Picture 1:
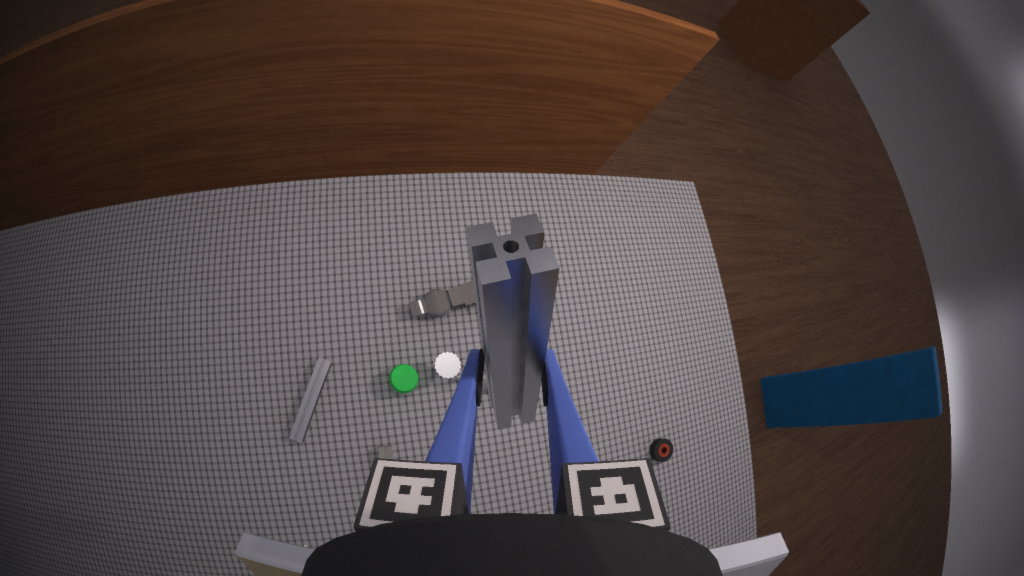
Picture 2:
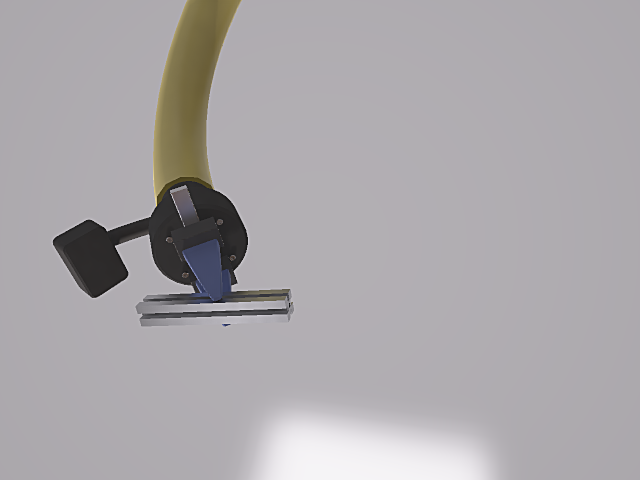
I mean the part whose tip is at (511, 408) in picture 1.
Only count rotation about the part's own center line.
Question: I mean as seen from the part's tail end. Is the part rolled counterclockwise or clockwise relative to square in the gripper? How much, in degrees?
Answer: 15° counterclockwise
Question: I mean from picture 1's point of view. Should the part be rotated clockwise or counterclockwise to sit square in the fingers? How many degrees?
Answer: 15° clockwise
